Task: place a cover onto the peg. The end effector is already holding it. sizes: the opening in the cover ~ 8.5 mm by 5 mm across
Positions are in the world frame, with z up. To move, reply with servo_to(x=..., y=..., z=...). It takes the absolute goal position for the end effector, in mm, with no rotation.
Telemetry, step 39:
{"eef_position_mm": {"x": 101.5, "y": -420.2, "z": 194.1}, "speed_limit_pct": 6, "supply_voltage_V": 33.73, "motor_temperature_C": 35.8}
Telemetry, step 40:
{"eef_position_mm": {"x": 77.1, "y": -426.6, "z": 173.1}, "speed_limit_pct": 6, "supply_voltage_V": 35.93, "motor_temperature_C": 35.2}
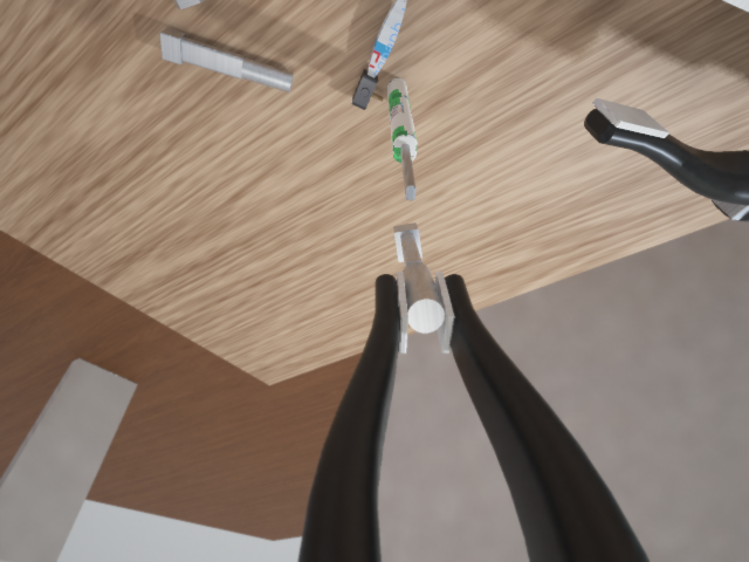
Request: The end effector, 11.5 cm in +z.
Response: servo_to(x=77.1, y=-426.6, z=288.1)

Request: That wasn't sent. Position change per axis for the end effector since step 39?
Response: {"x": -24.4, "y": -6.4, "z": -21.0}

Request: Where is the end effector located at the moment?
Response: {"x": 77.1, "y": -426.6, "z": 173.1}
